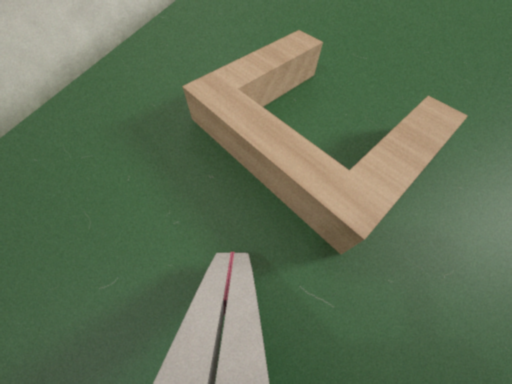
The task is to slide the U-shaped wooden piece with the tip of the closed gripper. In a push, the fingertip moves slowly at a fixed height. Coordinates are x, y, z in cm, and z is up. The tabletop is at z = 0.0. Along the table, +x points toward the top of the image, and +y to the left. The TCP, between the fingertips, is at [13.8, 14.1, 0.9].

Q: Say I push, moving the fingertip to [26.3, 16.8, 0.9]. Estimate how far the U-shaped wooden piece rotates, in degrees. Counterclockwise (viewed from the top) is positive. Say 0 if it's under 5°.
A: -10

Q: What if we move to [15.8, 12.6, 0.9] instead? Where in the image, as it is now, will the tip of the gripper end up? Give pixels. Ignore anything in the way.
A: [259, 223]

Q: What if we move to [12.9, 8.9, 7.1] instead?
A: [399, 242]
